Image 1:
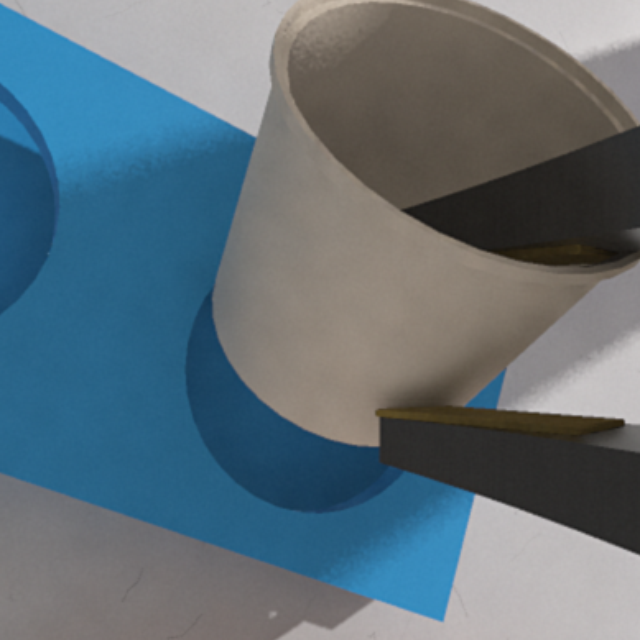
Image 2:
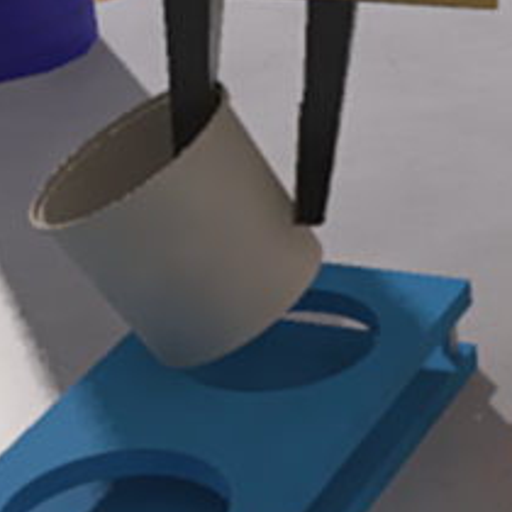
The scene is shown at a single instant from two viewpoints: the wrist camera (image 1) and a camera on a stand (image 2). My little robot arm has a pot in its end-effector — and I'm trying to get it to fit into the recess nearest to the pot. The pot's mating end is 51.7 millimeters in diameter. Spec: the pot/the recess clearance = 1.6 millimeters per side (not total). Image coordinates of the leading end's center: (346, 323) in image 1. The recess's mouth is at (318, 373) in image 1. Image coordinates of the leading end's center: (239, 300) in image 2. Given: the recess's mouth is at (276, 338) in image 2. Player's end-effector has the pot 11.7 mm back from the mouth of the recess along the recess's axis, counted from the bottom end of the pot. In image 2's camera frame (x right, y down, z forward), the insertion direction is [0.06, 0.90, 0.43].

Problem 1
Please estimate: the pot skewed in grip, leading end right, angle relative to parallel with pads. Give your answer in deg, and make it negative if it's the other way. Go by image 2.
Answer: 35
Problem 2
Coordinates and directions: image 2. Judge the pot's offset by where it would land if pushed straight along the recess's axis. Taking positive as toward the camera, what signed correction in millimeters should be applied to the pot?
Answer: +2.1 mm
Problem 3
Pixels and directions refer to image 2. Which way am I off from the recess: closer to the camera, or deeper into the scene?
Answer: Deeper into the scene.
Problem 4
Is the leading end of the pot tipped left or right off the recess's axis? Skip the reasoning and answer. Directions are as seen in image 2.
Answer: Right
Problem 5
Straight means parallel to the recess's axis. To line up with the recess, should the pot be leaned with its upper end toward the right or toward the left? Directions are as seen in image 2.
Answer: Its upper end should be leaned toward the right.
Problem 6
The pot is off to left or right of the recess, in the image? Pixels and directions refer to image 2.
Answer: Left
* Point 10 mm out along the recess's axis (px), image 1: (340, 368)
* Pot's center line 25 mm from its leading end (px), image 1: (401, 233)
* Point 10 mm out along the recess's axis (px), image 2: (271, 305)
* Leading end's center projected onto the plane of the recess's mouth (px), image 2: (245, 339)
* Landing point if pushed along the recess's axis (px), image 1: (320, 332)
